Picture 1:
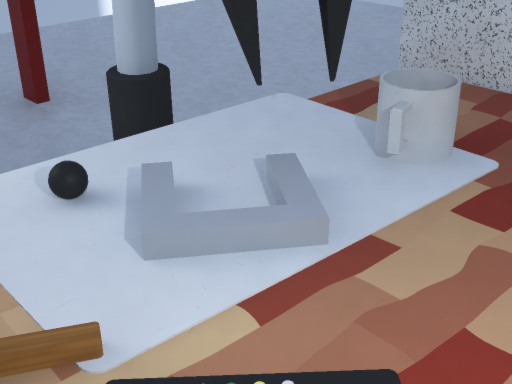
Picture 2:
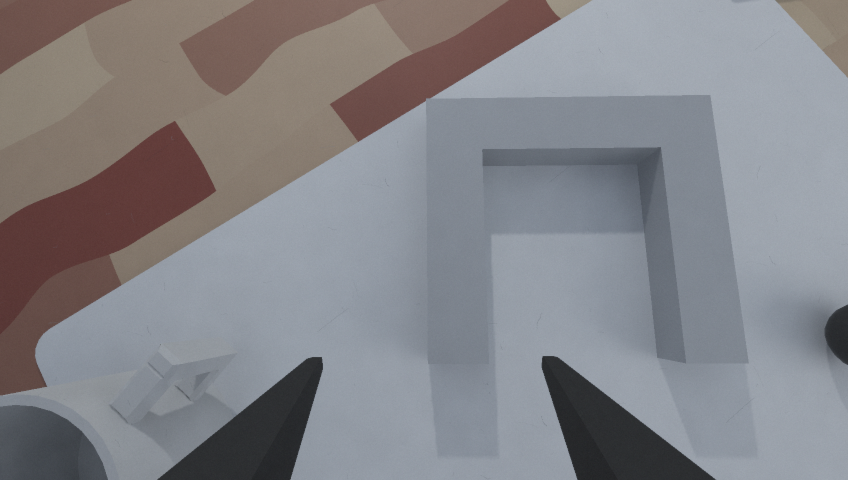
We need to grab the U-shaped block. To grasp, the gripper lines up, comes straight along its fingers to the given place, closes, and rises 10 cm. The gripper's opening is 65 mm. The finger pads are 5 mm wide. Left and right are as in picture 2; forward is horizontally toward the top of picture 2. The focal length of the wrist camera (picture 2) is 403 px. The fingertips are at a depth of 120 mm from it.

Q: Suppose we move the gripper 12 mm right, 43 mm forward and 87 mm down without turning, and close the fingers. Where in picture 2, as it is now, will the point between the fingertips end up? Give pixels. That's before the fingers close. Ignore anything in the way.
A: (454, 258)

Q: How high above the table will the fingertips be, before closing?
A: 12 mm

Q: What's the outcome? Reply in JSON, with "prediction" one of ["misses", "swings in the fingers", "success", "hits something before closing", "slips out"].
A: {"prediction": "success"}
